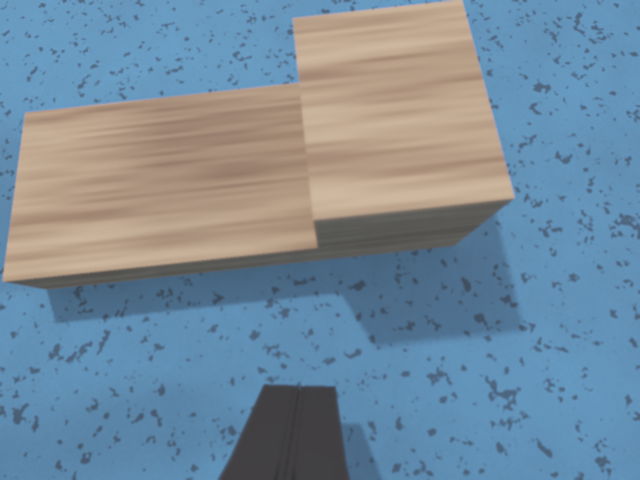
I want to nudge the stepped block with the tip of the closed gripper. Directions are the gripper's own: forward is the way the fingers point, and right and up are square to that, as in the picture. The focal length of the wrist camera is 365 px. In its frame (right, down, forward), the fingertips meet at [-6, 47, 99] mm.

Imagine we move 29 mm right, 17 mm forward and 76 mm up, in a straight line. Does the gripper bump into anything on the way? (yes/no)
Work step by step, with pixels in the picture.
Path of the gripper's tip: [299, 412] to [409, 127]
Height above the table: 15 mm to 34 mm
After 43 mm, a finger hits the stepped block at [322, 235].
Answer: yes
